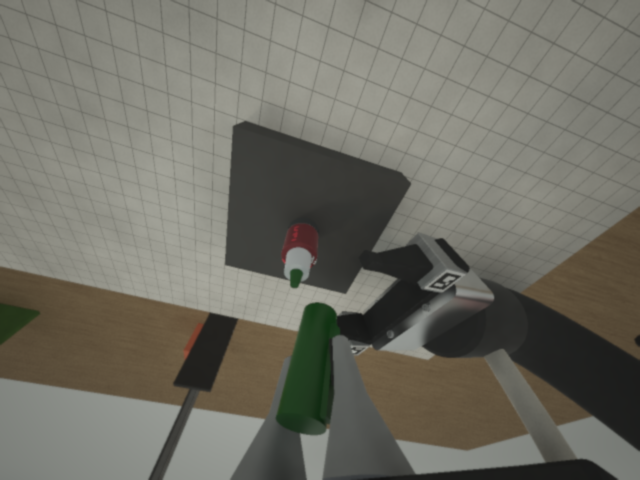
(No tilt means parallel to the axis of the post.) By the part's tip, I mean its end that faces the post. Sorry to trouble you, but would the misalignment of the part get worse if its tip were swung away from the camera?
Yes
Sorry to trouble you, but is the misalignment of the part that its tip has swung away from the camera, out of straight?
Yes
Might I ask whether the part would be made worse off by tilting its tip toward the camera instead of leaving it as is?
No
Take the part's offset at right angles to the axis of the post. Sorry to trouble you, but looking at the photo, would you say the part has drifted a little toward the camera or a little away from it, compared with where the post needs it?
away
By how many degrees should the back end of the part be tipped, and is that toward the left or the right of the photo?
7°, toward the right.
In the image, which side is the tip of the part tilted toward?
Right
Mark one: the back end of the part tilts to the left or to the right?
left
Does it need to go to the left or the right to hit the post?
left
